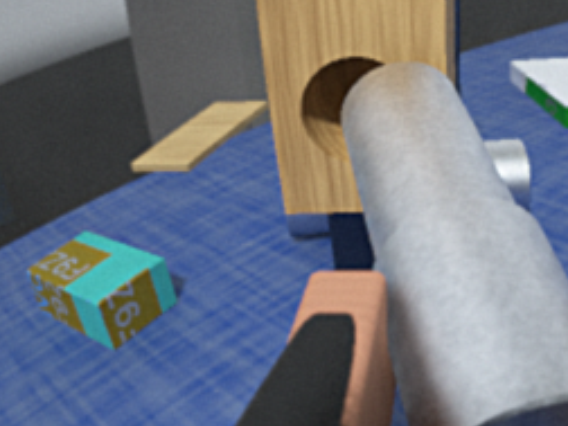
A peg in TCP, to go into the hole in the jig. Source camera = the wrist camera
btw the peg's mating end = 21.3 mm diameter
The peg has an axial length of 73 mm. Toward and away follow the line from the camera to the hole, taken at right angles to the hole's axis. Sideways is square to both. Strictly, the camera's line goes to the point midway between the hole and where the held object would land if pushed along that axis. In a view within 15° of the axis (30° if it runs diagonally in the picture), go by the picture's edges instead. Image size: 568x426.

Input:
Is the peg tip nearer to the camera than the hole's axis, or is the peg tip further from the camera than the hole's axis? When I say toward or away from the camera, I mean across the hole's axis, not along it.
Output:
nearer
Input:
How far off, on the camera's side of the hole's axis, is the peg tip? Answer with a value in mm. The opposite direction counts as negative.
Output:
4.6
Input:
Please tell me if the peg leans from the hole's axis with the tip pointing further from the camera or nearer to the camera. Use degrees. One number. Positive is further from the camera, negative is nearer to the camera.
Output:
-4.1
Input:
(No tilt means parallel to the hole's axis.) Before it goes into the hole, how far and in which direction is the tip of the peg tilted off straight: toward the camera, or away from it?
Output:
4.1° toward the camera
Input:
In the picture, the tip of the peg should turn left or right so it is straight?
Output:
right
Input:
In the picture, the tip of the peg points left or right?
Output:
left
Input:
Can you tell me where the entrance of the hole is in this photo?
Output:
(356, 111)
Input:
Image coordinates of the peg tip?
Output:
(400, 114)
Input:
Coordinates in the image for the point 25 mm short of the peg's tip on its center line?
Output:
(432, 197)
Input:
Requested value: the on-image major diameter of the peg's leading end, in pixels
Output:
119
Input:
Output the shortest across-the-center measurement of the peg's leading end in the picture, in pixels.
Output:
98
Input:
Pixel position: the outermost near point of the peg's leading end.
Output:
(423, 63)
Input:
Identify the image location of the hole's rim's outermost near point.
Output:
(376, 60)
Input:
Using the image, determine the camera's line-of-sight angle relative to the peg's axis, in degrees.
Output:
32.6
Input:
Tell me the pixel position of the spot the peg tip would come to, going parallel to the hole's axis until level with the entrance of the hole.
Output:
(403, 104)
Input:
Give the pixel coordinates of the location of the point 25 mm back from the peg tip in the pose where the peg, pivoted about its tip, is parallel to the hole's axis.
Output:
(382, 172)
